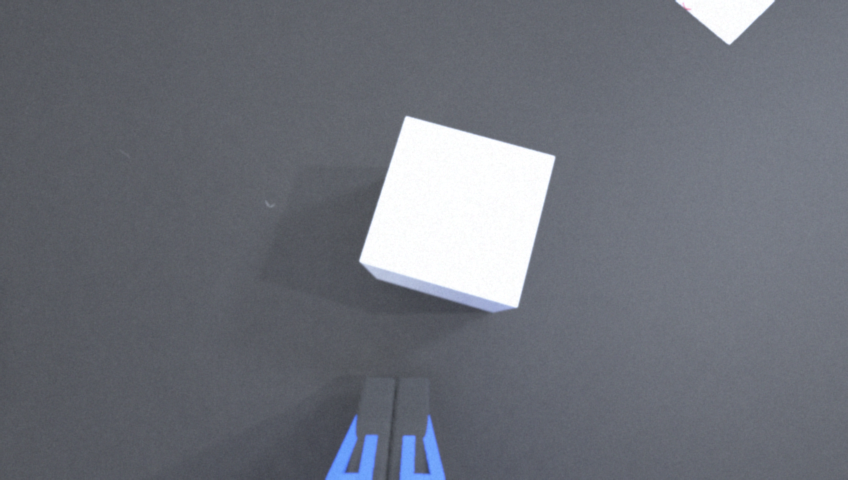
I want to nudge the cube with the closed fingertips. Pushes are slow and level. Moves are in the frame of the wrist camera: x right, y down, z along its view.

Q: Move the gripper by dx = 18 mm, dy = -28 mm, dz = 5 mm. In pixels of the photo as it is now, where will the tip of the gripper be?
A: (467, 278)

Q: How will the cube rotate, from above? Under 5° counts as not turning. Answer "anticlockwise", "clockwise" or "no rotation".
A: anticlockwise
